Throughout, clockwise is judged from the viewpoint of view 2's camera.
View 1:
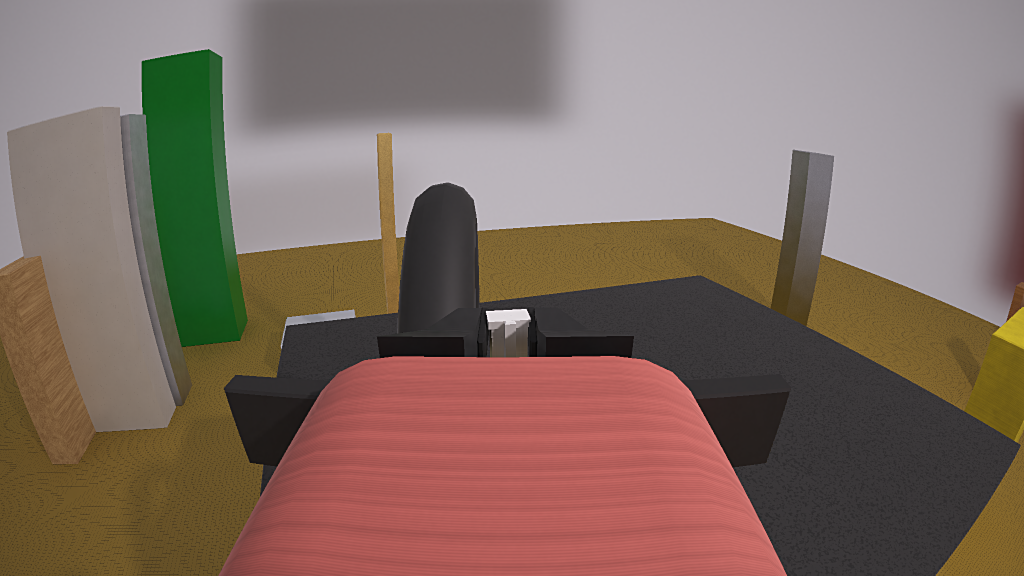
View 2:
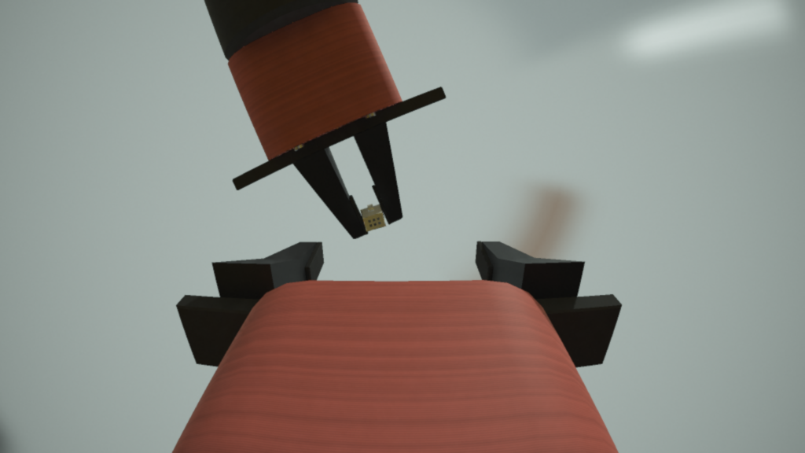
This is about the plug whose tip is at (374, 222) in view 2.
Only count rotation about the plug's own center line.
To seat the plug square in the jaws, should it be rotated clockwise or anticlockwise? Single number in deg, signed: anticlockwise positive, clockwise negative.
8
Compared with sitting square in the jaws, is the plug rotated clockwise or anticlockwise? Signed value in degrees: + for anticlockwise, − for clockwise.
-8
